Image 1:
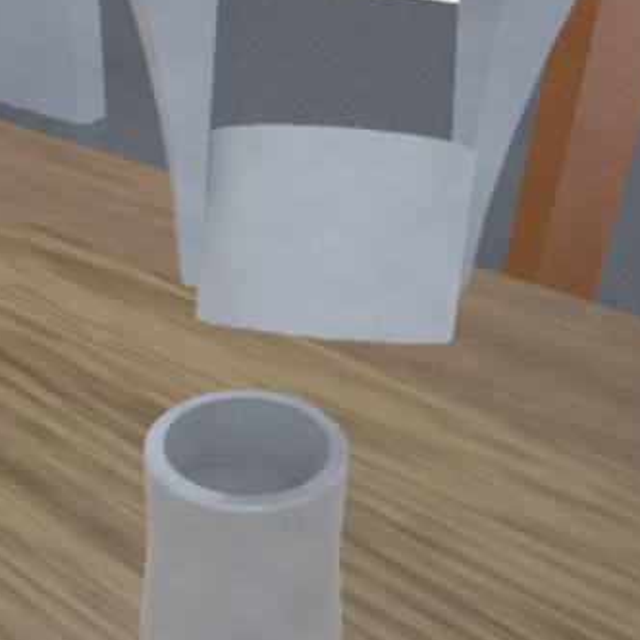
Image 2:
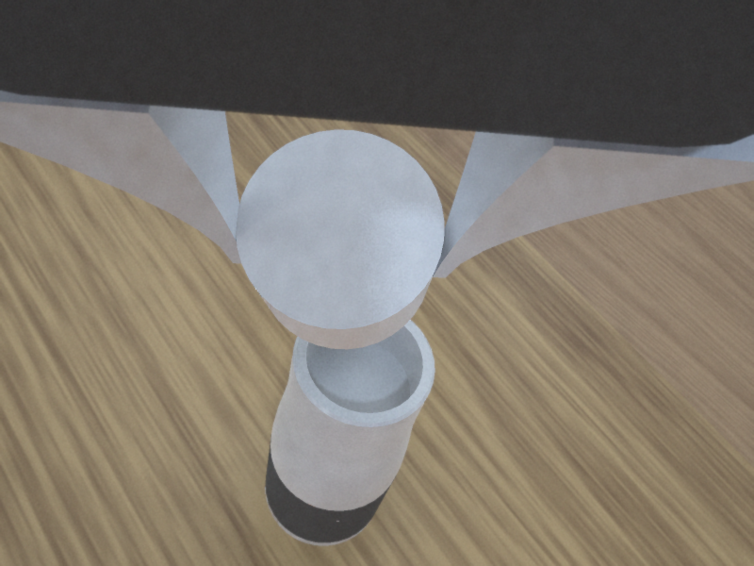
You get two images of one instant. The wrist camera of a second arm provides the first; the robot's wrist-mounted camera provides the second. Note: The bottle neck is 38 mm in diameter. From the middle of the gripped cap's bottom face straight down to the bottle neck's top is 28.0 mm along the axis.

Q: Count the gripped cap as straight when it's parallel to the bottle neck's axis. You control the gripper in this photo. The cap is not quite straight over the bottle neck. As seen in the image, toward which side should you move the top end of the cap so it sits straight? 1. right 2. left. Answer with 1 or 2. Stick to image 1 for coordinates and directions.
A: 2

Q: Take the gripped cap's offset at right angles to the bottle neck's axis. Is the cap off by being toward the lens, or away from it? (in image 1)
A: Toward the lens, 6.2 mm.

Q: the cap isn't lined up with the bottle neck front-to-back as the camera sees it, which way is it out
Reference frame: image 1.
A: forward, toward the camera

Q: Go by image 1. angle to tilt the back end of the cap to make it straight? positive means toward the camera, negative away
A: +24°

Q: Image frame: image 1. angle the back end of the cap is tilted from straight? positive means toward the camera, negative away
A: -24°

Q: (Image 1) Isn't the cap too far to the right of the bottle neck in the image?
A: Yes

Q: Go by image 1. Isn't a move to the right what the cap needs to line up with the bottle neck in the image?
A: No

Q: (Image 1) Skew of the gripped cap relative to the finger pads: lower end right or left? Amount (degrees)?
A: left, 3°
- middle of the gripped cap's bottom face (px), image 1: x=322, y=328
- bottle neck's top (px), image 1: x=246, y=442
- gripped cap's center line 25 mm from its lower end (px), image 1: x=338, y=167
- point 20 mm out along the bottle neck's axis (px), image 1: x=250, y=348
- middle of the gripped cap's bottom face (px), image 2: x=344, y=263
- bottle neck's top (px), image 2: x=365, y=358
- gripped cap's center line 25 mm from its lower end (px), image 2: x=340, y=231
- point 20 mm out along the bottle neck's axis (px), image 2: x=378, y=317
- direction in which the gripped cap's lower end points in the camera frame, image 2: [-0.01, 0.23, 0.97]
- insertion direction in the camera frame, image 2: [-0.17, 0.57, 0.80]
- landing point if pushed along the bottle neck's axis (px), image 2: x=330, y=325
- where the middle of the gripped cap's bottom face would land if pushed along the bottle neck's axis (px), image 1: x=310, y=466

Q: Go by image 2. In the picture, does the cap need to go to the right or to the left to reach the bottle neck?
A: It needs to go to the right.

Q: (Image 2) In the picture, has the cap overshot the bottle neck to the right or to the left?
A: It has overshot to the left.

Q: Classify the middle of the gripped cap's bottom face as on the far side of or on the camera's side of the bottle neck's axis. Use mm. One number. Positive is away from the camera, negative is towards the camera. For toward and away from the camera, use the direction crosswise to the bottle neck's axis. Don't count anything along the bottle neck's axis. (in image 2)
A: 7.0
